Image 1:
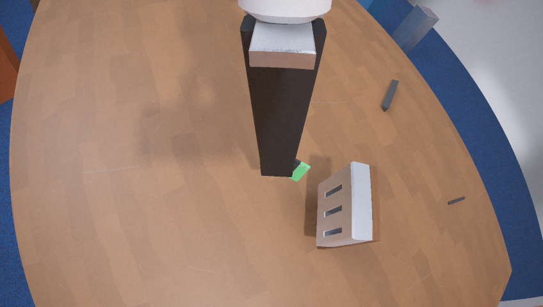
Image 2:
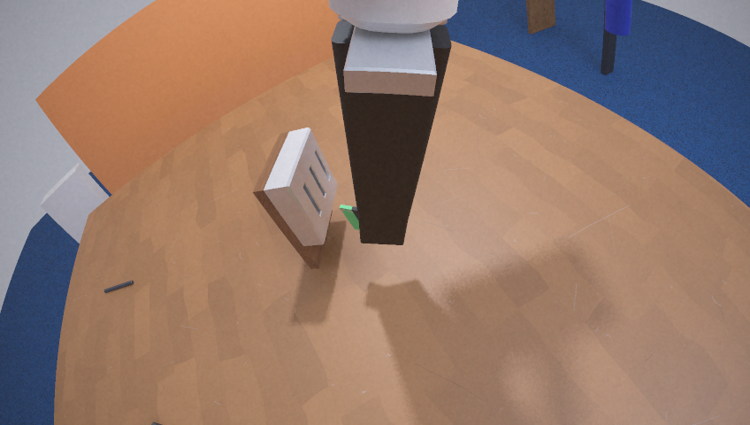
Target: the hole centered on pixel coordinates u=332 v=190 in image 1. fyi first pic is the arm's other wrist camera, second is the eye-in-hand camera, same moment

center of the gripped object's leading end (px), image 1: [303, 174]
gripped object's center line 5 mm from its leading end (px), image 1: [297, 171]
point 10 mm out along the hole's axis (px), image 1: [321, 188]
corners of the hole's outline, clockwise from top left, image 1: [324, 193], [341, 183], [341, 188], [324, 197]
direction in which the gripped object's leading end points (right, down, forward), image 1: [0.88, 0.48, 0.05]
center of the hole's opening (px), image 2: [312, 199]
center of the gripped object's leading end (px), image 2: [347, 217]
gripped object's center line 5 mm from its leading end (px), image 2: [355, 218]
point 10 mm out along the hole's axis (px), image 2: [327, 197]
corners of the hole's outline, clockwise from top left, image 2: [305, 183], [321, 210], [320, 215], [303, 187]
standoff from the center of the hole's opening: 22.6 mm
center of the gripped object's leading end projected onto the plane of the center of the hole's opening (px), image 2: [313, 221]
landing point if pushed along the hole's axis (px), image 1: [328, 179]

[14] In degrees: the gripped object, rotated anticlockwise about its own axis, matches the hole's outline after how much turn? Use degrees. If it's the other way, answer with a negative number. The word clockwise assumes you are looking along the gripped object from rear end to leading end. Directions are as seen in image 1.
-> -7

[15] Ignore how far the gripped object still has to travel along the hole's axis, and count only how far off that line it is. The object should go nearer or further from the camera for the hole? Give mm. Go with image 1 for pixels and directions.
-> Nearer, 10.5 mm.

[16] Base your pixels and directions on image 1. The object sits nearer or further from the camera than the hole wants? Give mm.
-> Further, 10.5 mm.

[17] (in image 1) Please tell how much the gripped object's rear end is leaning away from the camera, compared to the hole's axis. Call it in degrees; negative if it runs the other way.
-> 8

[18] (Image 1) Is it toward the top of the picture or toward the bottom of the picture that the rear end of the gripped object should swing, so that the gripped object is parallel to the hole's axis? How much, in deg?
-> 17° down

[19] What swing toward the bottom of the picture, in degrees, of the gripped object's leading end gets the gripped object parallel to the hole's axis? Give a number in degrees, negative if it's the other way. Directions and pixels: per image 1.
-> -17

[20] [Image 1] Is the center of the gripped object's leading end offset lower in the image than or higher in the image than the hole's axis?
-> higher

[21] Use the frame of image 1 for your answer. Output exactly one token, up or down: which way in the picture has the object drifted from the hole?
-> up

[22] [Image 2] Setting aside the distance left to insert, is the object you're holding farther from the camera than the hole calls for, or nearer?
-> Nearer

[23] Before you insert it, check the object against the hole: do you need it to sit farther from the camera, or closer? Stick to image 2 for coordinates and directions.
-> Farther

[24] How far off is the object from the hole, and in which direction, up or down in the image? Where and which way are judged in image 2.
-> 13.0 mm down

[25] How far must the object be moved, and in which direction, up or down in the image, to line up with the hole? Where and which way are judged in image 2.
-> 13.0 mm up
